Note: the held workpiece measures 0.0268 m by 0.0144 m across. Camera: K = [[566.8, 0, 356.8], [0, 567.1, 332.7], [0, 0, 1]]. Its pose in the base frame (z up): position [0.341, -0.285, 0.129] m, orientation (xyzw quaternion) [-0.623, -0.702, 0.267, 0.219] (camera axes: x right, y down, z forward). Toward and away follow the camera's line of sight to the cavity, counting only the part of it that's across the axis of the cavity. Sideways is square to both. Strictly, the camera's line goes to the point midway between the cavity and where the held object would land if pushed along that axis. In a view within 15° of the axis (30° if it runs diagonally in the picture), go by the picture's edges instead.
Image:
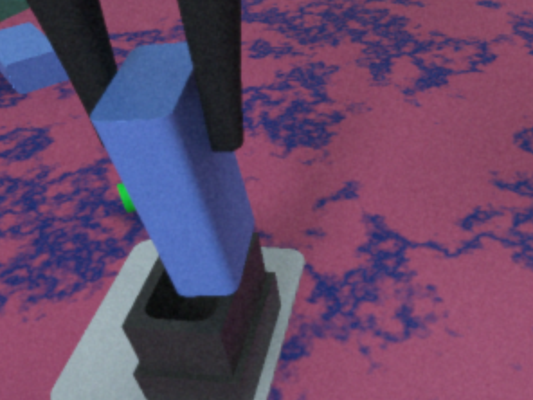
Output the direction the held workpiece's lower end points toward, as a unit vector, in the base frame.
[-0.04, 0.06, -1.00]
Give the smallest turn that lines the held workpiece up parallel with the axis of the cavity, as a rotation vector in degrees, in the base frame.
[-3, -3, 0]
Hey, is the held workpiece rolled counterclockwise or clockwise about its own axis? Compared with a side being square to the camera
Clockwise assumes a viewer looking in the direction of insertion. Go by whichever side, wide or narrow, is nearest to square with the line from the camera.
clockwise
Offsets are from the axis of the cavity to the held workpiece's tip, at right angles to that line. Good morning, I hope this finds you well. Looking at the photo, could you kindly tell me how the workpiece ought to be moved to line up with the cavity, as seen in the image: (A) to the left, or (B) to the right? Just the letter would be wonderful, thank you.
A
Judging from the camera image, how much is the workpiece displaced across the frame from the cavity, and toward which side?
7 mm toward the right
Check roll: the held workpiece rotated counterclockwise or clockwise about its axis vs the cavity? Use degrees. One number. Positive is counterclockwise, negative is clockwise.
4
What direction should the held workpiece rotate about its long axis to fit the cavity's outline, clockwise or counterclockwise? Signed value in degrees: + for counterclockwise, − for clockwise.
-4
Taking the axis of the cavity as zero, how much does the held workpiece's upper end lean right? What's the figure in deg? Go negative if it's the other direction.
-4
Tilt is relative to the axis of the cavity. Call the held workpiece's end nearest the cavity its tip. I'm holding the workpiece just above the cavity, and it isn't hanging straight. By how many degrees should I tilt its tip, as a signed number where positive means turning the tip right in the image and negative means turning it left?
-4°
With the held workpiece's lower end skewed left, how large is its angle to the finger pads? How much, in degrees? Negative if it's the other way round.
-4
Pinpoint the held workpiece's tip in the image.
(217,253)
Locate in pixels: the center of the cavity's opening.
(194,275)
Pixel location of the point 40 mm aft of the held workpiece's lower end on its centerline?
(155,93)
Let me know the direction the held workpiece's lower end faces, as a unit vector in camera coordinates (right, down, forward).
[0.09, 0.62, 0.78]
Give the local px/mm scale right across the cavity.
4.2
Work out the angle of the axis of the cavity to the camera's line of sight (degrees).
49°
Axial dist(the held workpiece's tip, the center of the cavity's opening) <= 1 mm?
no
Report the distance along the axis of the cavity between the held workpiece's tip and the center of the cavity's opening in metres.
0.007 m
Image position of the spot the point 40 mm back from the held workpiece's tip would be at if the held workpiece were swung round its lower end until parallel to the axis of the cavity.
(171,88)
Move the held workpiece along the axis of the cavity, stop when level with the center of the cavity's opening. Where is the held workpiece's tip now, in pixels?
(223,275)
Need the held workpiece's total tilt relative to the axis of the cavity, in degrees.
4°
